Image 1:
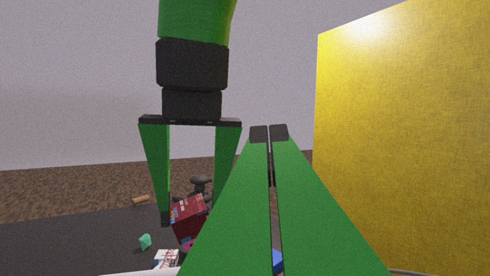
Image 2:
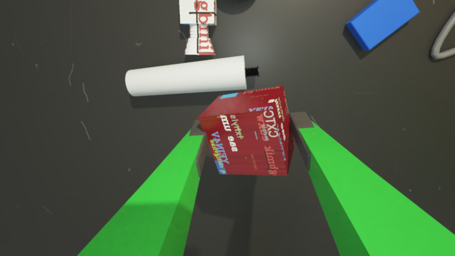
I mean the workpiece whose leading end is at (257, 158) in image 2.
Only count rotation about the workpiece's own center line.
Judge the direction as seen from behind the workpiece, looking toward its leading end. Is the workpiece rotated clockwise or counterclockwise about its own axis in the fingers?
Clockwise

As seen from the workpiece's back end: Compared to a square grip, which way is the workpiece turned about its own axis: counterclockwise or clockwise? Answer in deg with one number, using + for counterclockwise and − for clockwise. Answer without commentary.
-19

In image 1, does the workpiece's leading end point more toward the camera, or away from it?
Toward

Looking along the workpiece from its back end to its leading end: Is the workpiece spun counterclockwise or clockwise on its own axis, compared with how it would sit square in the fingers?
Clockwise

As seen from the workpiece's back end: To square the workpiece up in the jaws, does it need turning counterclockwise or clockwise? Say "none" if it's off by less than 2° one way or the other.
Counterclockwise
